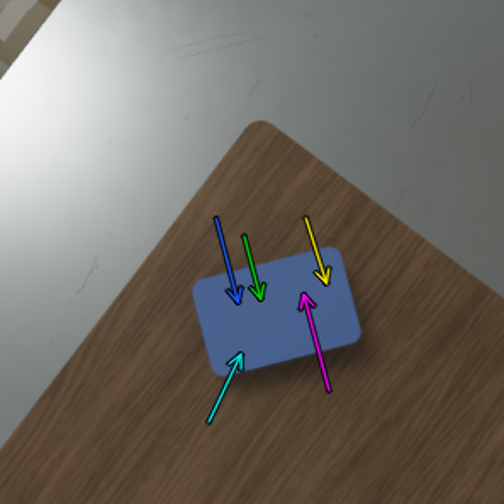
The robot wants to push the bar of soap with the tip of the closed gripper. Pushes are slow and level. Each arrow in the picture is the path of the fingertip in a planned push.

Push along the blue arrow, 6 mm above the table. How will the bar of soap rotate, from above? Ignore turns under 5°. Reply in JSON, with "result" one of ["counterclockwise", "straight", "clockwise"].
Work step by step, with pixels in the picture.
The push goes from [216, 217] to [238, 302].
In the picture, it goes mostly down.
The center of mass is at [273, 311].
The push's line passes left of the center of mass.
Pushing down, left of the center of mass, turns it counterclockwise.
Answer: {"result": "counterclockwise"}
